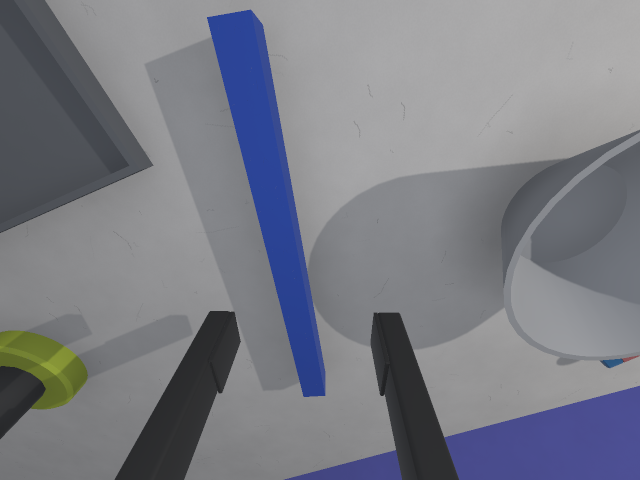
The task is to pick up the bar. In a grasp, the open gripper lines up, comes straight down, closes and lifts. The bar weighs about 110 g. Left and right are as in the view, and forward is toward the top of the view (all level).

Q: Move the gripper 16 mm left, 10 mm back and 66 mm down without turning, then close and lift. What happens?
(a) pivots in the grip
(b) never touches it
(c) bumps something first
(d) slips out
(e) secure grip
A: e
